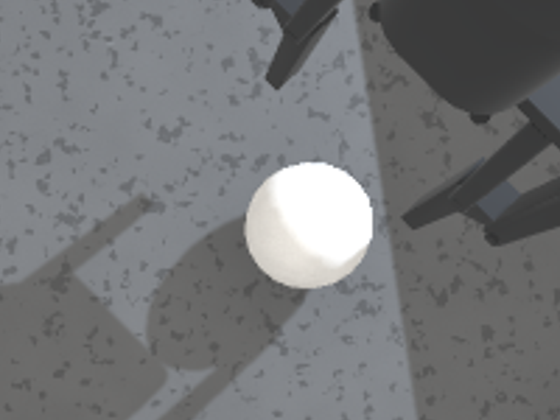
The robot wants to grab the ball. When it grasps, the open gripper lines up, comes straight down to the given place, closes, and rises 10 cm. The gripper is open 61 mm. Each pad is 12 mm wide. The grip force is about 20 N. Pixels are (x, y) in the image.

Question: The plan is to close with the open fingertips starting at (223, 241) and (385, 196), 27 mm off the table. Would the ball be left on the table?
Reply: No
